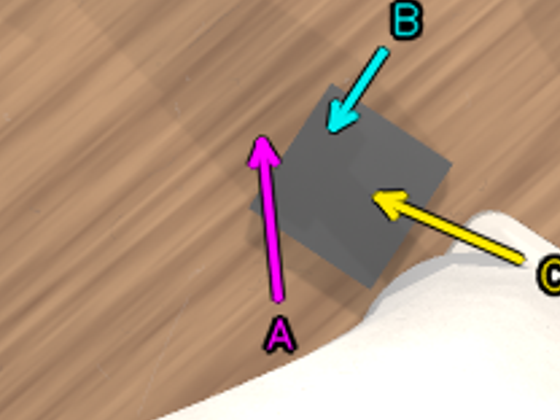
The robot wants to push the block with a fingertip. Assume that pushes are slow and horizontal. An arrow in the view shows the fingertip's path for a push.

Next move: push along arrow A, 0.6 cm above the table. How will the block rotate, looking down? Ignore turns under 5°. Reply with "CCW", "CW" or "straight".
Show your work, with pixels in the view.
The push goes from (278, 298) to (262, 141).
In the view, it goes mostly up.
The center of mass is at (351, 184).
The push's line passes left of the center of mass.
Pushing up, left of the center of mass, turns it clockwise.
Answer: CW
